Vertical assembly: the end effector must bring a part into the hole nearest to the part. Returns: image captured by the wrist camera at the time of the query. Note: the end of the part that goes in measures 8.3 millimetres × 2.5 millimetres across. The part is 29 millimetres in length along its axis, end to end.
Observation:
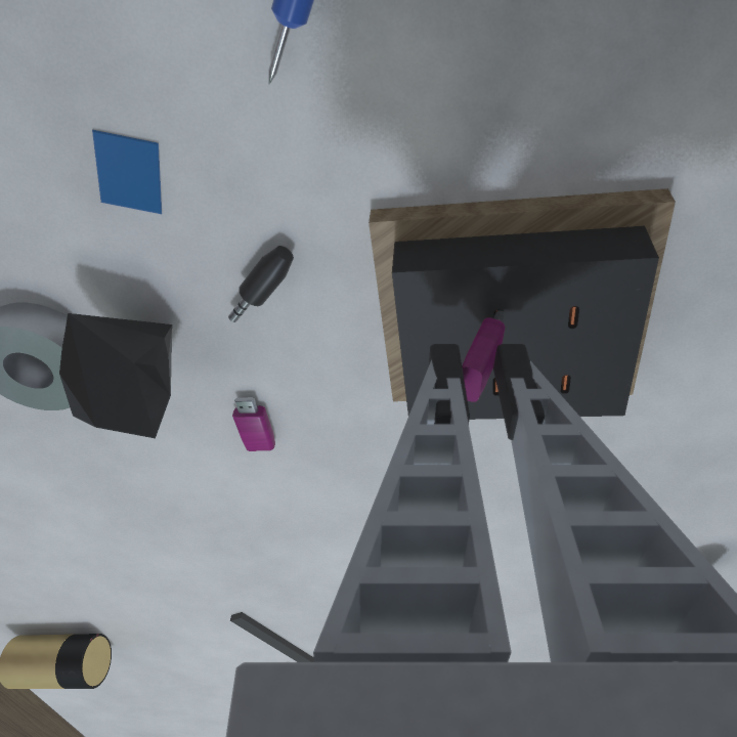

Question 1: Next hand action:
Tilt the part's rear end 20° to the right, pivoting on its leading end. Twist it 7° anticlockwise, as seen from its rear end. Move the part 1 mm away from the viewer. Then slide it straight in.
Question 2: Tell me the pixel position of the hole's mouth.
(498, 321)
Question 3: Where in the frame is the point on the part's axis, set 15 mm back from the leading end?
(484, 352)
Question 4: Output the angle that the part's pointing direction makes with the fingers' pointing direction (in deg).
24°
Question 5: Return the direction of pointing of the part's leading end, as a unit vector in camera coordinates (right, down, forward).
[0.41, -0.66, 0.63]
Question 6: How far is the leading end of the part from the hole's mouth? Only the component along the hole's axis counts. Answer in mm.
2 mm
